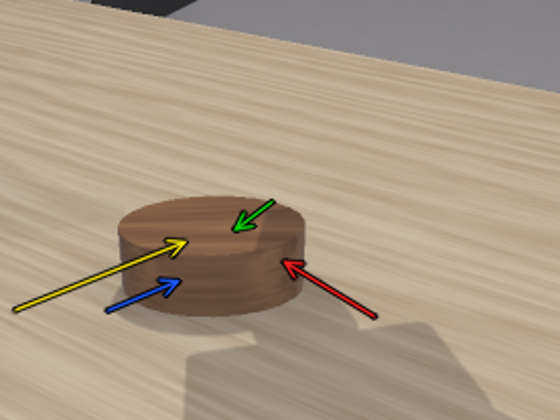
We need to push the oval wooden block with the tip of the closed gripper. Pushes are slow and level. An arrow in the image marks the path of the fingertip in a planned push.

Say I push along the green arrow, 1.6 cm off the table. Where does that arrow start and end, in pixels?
From (272, 201) to (235, 229)

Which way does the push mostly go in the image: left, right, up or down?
left

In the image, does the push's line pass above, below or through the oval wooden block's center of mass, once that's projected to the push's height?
Through it

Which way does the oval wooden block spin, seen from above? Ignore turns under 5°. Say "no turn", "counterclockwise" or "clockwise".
no turn
